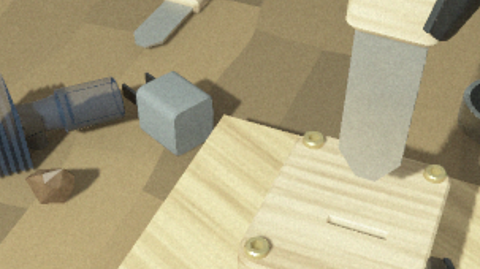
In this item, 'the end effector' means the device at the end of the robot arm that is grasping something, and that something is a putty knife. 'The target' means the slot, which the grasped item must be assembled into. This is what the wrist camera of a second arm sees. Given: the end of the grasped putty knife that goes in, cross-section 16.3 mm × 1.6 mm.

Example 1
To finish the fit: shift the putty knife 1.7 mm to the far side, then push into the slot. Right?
Yes. It's already straight, so go ahead.

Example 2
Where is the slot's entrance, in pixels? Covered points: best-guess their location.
(357, 227)

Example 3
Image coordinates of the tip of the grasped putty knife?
(365, 177)

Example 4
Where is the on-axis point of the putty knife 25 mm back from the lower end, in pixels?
(380, 100)

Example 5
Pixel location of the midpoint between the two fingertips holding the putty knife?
(396, 7)

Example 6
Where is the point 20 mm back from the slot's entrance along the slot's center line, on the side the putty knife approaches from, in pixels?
(367, 175)

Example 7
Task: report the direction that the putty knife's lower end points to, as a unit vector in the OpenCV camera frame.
[-0.08, 0.67, 0.73]

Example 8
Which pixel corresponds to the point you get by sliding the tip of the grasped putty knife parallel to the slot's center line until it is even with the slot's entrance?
(355, 231)
